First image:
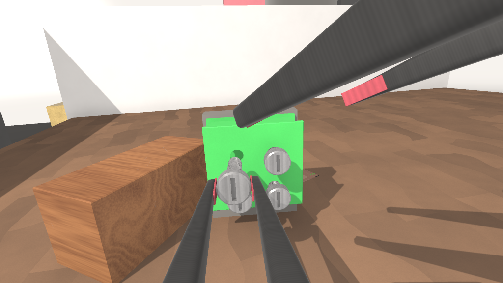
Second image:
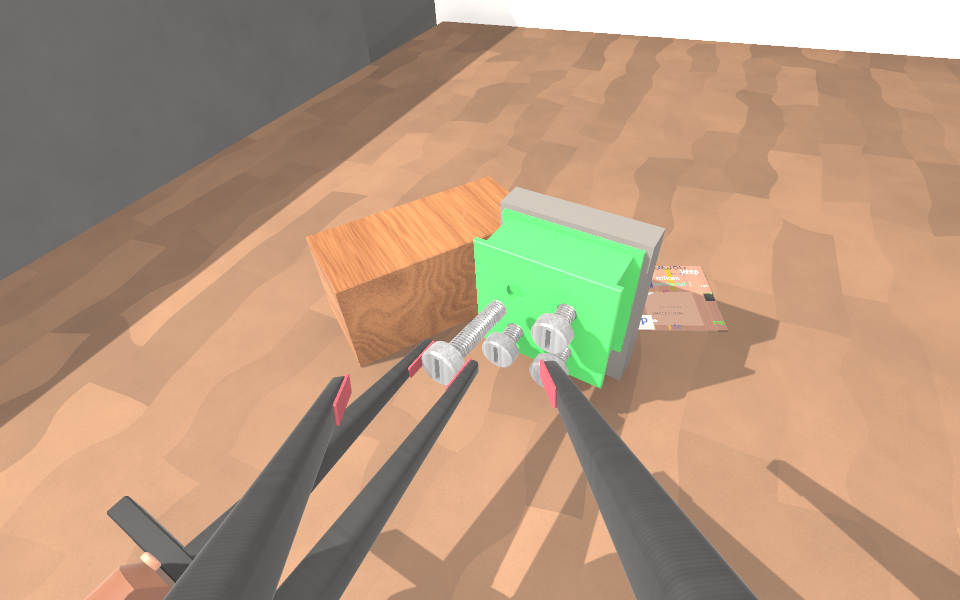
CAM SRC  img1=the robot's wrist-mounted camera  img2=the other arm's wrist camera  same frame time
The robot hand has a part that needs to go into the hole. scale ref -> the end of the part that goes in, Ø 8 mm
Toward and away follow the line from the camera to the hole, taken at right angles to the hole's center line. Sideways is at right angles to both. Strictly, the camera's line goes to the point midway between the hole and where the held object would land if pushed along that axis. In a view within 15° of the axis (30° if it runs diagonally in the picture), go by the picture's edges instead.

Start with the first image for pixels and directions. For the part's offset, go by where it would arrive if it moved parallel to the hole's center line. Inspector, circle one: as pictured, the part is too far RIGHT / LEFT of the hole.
Left

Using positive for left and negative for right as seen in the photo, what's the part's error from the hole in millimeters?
+1.3 mm

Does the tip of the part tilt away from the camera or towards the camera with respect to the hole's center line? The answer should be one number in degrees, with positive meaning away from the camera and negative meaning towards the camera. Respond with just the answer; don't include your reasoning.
6

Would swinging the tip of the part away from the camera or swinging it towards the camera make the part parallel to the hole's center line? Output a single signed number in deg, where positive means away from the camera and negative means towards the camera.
-6

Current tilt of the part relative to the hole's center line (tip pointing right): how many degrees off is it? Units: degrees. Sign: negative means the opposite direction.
1
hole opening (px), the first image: (236, 156)
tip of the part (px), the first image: (234, 163)
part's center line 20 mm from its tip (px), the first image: (234, 174)
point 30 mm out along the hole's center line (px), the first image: (237, 176)
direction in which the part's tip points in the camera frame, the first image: [-0.05, -0.20, 0.98]
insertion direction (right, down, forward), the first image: [-0.07, -0.29, 0.95]
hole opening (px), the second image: (515, 292)
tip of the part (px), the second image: (498, 308)
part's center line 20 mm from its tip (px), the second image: (470, 336)
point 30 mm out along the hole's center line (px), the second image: (476, 339)
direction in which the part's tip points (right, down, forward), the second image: [0.55, -0.52, 0.65]
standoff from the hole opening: 11.4 mm
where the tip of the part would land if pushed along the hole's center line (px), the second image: (512, 291)
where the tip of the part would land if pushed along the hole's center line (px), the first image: (234, 156)

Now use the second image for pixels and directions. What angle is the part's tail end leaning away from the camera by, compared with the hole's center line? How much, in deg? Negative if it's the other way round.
-5

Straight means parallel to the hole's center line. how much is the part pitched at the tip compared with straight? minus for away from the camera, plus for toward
-5°
